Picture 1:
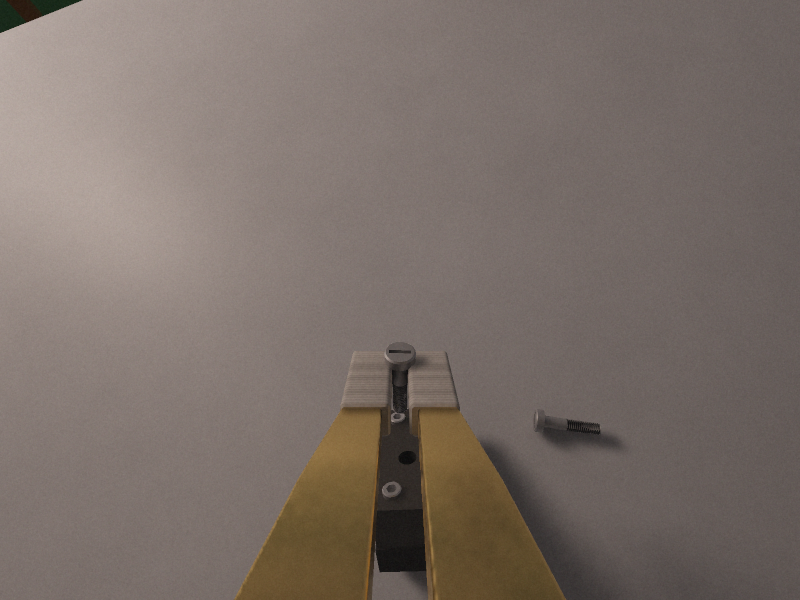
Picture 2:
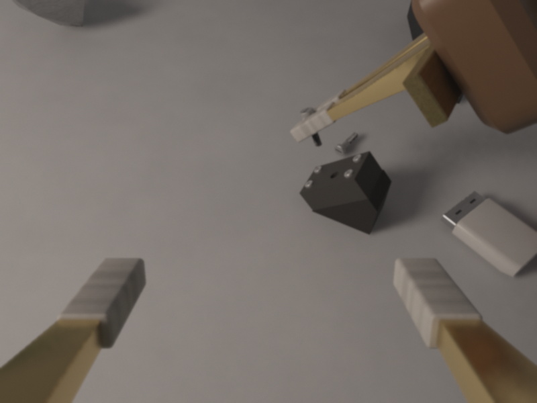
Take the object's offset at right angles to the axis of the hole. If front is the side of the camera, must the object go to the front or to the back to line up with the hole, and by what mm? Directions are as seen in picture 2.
To the back, 2.0 mm.

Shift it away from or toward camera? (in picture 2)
Away

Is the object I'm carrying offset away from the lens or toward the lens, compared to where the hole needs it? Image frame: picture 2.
It's offset toward the lens.

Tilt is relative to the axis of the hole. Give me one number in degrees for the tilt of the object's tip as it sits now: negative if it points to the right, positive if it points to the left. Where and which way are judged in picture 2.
+14°

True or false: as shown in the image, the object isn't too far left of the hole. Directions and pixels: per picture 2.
True

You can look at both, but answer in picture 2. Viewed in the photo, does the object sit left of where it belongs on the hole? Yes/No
No

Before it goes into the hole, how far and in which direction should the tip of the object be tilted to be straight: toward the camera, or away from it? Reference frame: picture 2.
4° toward the camera

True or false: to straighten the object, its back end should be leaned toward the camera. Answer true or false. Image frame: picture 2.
false
